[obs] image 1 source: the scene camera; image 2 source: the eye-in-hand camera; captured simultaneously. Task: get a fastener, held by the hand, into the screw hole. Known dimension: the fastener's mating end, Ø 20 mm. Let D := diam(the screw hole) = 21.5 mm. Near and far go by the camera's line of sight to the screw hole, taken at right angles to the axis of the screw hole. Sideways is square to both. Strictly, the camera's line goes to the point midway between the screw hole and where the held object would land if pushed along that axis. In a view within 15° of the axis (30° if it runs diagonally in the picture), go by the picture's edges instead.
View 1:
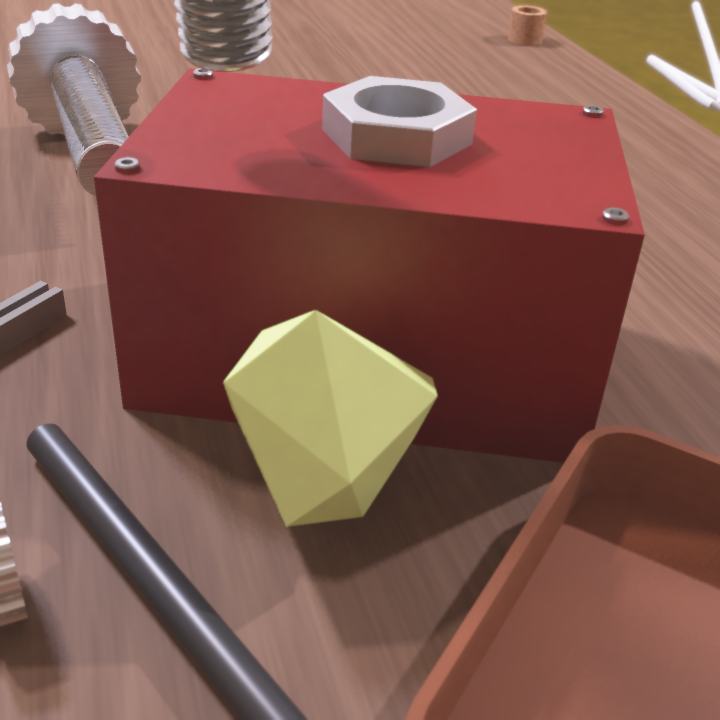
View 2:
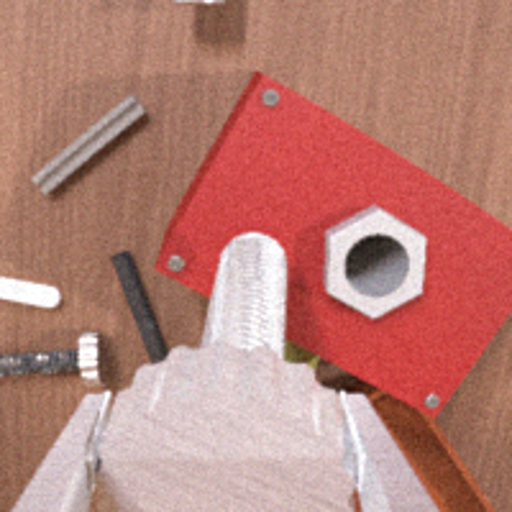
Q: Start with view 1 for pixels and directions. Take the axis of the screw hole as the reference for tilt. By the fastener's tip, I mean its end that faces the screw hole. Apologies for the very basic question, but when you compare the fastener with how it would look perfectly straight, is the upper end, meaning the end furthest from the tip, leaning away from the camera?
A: No

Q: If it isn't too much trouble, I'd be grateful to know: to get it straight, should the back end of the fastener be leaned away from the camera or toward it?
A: Away

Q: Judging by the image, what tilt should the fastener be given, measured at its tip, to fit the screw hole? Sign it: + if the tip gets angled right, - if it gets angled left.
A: -1.9°

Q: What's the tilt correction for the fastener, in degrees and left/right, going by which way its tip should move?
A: 1.9° left

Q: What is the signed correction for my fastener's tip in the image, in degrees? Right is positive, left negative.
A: -1.9°

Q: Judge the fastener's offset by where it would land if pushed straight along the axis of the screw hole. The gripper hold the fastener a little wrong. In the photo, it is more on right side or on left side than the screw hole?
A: Left side

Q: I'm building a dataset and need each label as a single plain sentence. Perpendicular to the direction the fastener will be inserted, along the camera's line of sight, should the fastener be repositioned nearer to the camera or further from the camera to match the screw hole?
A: It should be repositioned further from the camera.

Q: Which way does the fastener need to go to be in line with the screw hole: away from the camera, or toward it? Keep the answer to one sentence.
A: It needs to go away from the camera.
